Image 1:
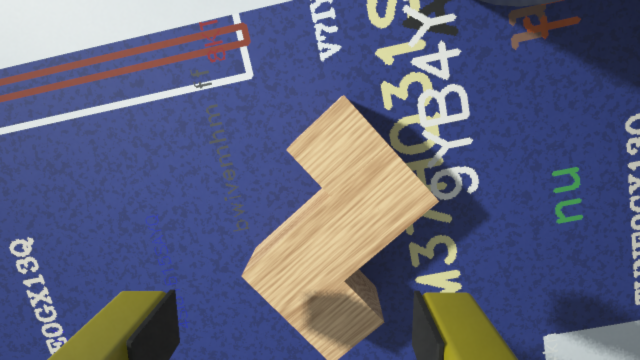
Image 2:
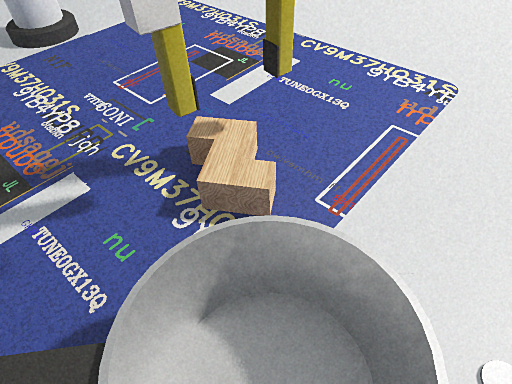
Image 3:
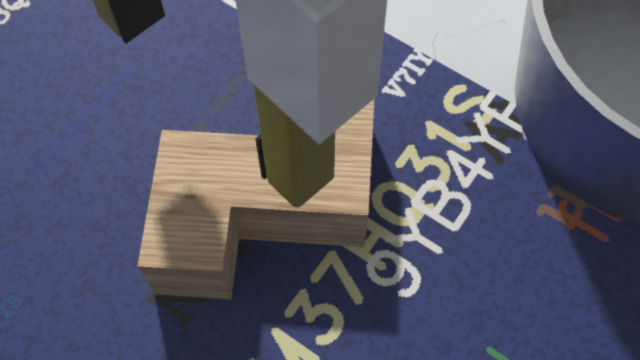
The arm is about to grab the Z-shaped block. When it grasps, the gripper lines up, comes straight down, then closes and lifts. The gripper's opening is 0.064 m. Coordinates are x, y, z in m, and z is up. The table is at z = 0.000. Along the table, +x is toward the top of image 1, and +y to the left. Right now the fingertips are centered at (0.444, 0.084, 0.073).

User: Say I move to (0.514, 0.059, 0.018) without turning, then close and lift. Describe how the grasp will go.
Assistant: The fingers miss it, and close on air.

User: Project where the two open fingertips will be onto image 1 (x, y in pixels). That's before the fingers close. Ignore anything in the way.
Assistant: (284, 66) and (456, 65)

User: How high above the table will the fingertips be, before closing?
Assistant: 0.018 m
